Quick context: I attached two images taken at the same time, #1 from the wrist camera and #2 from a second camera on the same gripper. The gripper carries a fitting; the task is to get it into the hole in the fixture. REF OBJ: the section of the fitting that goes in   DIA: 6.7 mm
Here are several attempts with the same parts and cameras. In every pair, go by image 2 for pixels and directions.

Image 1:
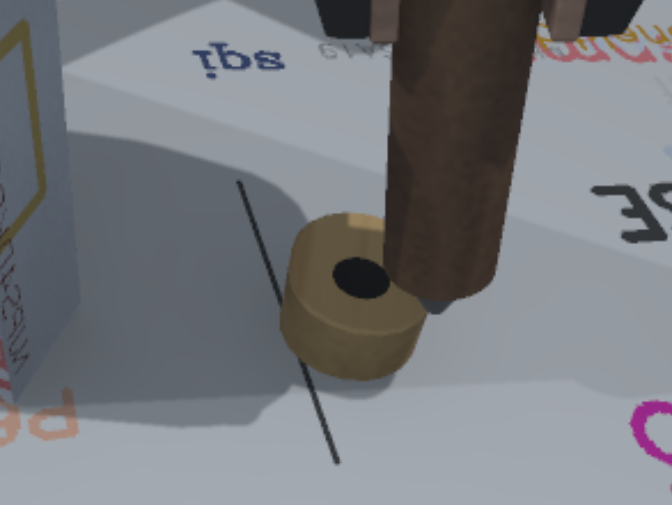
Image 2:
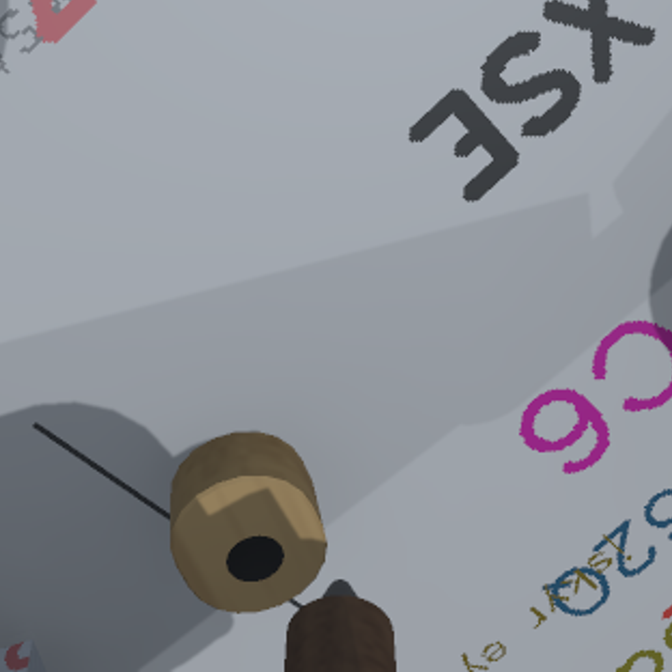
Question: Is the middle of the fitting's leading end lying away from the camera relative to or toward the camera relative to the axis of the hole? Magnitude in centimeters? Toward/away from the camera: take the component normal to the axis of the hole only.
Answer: 0.44 cm away
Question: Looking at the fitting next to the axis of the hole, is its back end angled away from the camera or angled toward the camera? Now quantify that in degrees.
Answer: 1° away
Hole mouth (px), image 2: (255, 559)
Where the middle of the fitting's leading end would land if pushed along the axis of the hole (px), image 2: (334, 565)
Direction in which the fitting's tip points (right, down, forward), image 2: [0.00, -0.35, 0.94]

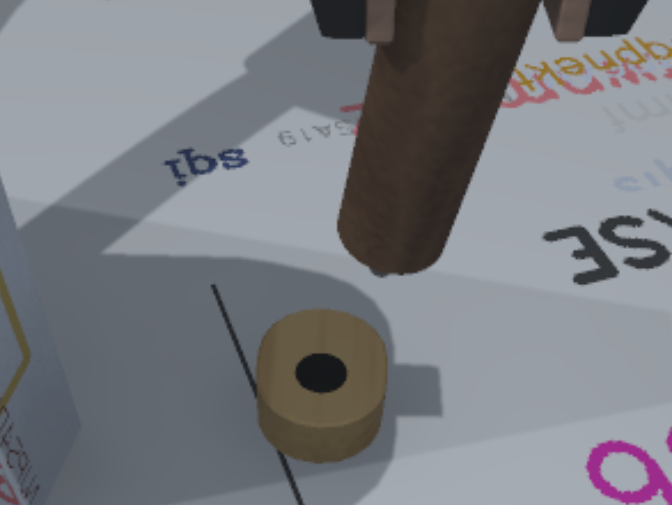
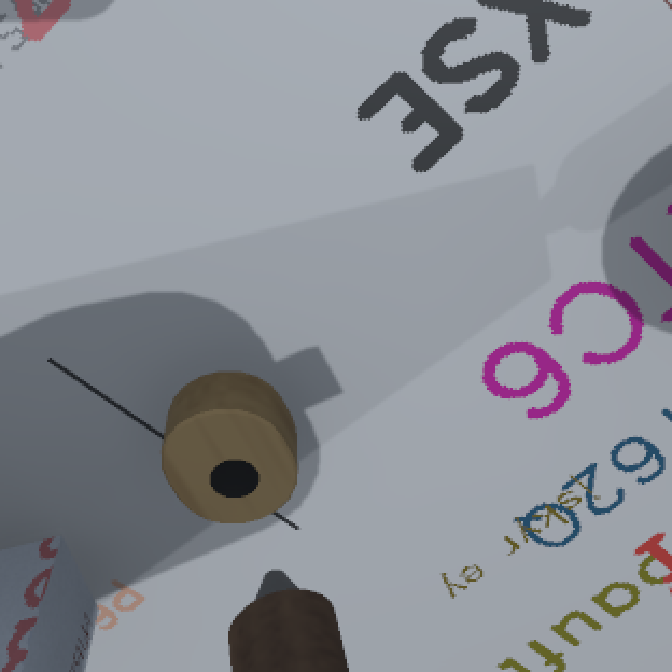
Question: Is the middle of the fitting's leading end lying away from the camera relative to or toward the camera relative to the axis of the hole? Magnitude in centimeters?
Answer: 0.35 cm toward
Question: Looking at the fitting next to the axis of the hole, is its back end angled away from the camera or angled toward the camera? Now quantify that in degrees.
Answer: 3° away
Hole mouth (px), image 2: (234, 479)
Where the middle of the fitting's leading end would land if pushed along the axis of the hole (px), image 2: (274, 461)
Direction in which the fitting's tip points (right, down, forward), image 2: [-0.22, -0.42, 0.88]

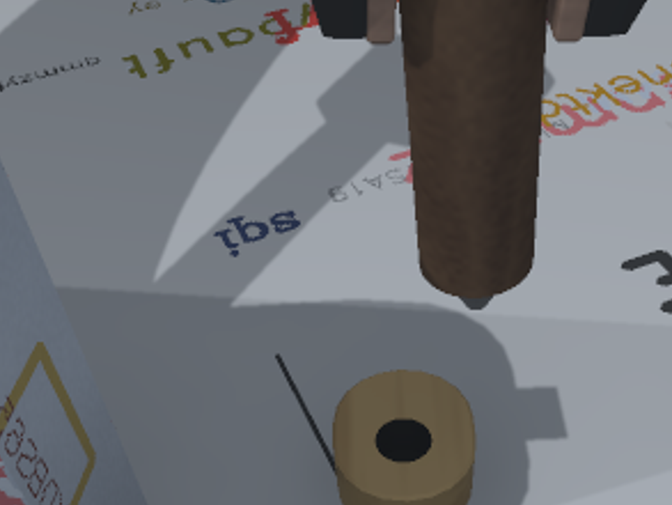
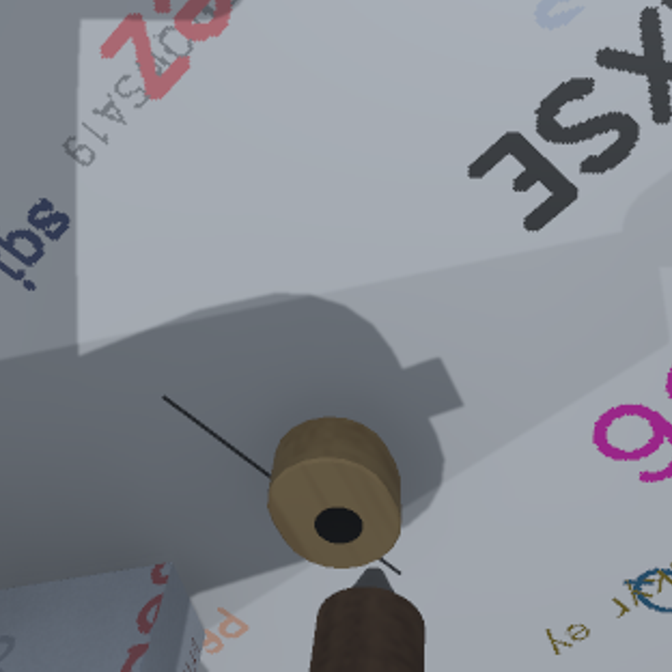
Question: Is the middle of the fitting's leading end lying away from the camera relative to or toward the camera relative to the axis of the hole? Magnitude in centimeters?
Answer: 1.08 cm toward
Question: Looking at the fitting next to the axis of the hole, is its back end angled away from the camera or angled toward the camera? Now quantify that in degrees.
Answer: 2° away
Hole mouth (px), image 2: (338, 525)
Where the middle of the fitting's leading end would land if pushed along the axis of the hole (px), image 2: (375, 474)
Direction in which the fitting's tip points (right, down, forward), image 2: [0.11, -0.40, 0.91]

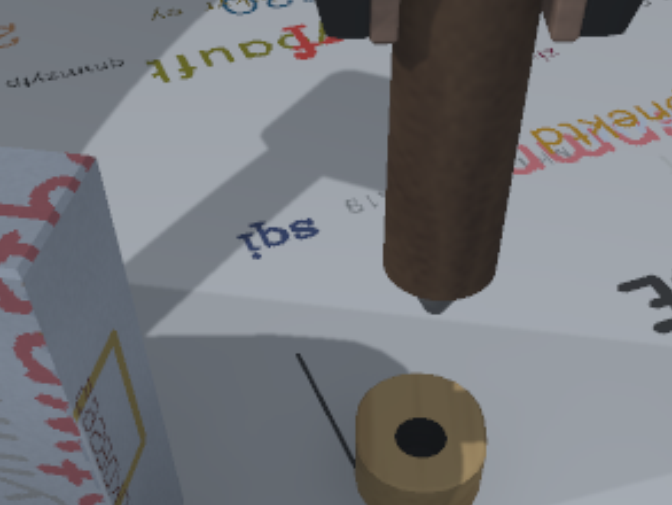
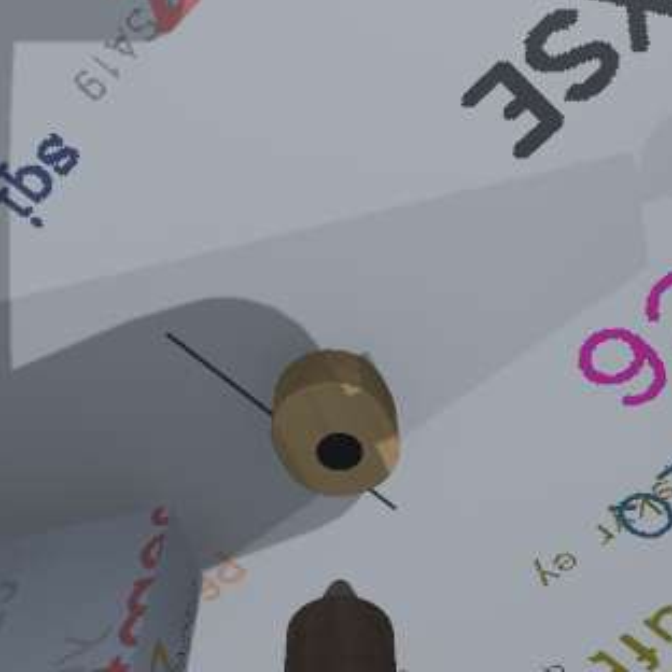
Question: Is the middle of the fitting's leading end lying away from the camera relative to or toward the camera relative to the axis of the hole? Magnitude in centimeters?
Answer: 0.00 cm
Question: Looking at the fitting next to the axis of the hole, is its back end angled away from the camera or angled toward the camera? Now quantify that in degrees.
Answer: 0°
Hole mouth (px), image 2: (339, 452)
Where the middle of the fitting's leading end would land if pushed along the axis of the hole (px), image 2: (339, 452)
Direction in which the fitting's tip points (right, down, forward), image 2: [0.00, -0.35, 0.94]
